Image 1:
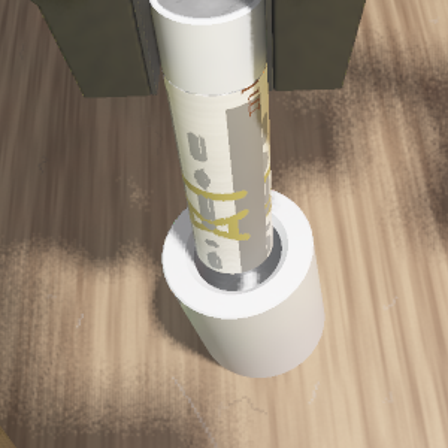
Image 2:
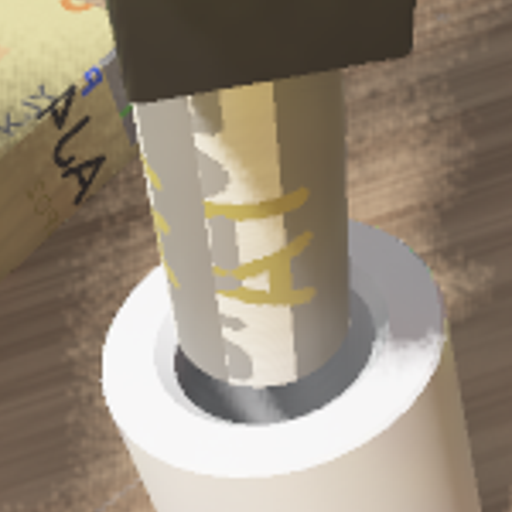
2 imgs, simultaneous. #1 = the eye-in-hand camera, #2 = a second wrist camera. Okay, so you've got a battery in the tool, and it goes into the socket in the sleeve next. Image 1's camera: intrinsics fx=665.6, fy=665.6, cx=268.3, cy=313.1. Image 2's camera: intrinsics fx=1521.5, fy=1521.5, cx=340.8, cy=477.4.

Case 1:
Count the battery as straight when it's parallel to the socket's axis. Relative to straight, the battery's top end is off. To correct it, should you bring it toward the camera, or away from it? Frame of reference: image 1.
toward
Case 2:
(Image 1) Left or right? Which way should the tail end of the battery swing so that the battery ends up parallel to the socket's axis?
left
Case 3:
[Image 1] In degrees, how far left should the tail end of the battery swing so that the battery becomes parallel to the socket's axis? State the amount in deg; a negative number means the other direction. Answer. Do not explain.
+9
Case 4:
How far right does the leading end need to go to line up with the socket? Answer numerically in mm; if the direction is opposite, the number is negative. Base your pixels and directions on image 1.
0
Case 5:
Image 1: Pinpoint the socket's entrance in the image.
x=236, y=247
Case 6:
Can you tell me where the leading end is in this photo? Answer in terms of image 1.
x=234, y=243
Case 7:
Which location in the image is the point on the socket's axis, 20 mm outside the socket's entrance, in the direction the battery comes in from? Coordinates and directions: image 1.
x=213, y=184
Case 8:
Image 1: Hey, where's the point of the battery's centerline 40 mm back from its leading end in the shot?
x=214, y=57
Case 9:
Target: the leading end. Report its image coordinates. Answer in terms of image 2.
x=262, y=318
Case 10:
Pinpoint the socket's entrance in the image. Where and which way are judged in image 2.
x=270, y=333
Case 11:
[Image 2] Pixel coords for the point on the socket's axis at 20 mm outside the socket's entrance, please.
x=211, y=144
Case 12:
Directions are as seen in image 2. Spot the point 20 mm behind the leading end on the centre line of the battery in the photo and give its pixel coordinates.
x=243, y=138
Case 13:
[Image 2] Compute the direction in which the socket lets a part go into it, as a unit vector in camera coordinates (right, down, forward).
[0.18, 0.60, 0.78]
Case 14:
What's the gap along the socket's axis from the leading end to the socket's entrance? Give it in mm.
2 mm
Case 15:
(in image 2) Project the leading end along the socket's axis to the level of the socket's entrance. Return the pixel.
x=267, y=334
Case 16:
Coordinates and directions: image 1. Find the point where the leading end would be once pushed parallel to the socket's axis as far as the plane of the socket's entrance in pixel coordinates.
x=236, y=248
